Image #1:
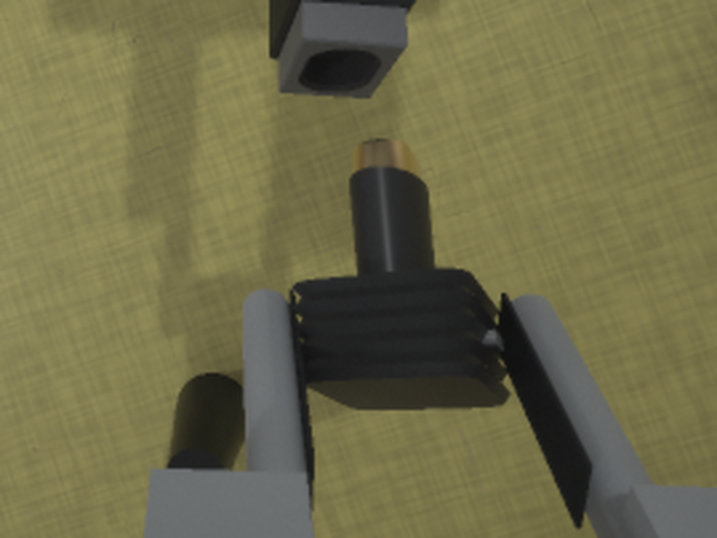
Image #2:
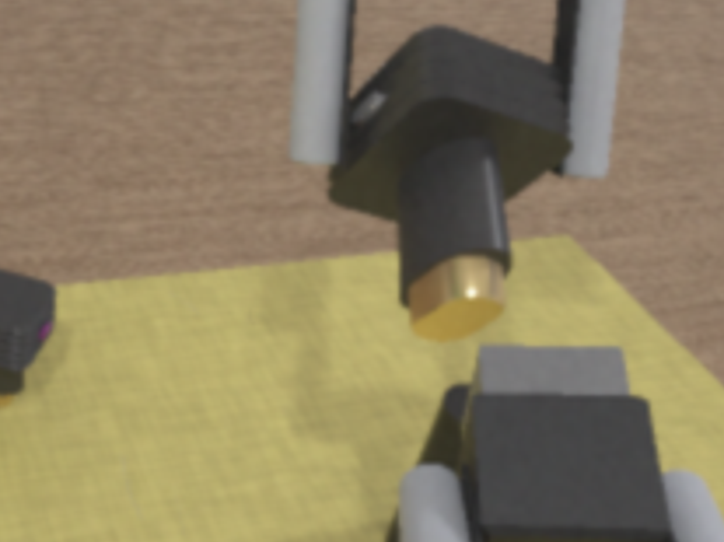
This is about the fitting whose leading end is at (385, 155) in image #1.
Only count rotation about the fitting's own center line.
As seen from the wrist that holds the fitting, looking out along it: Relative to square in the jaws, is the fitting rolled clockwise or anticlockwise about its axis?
anticlockwise
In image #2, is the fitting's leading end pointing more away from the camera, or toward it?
toward
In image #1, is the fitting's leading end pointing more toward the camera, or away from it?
away
